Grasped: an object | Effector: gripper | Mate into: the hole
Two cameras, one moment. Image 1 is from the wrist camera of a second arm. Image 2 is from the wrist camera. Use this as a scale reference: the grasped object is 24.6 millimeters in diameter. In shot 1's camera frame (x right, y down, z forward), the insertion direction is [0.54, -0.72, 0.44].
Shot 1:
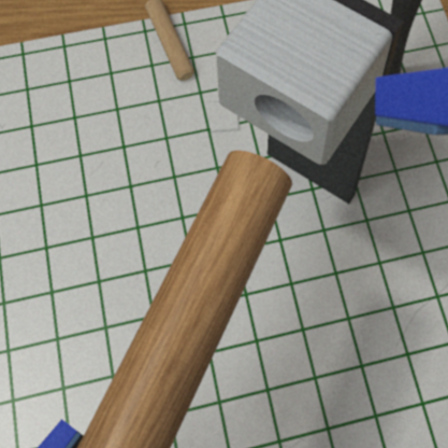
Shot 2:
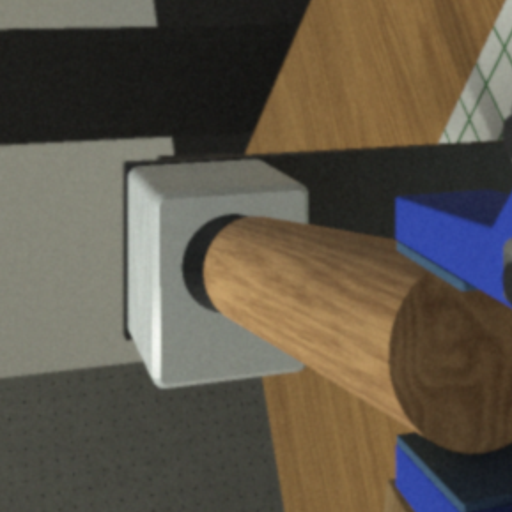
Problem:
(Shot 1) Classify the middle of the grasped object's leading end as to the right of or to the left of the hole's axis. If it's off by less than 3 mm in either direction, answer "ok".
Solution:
Right
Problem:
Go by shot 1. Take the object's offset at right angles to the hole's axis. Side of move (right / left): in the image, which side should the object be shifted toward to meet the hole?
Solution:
Left
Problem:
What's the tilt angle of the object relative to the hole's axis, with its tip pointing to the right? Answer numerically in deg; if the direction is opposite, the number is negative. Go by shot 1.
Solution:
-8.9
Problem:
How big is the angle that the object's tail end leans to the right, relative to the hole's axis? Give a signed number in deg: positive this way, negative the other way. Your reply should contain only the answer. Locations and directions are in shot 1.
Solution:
+8.9
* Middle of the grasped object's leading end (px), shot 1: [259, 170]
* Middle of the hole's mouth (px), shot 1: [283, 118]
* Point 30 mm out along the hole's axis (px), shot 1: [235, 184]
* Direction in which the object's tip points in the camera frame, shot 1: [0.40, -0.78, 0.48]
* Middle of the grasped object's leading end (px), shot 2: [255, 270]
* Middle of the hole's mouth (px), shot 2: [230, 263]
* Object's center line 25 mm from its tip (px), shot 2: [287, 281]
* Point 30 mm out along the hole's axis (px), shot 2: [263, 297]
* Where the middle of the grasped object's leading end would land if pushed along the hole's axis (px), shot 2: [233, 248]
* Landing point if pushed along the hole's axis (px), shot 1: [292, 124]
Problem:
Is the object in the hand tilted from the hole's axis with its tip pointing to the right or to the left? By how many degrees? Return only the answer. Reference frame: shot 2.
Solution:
0.4 degrees right
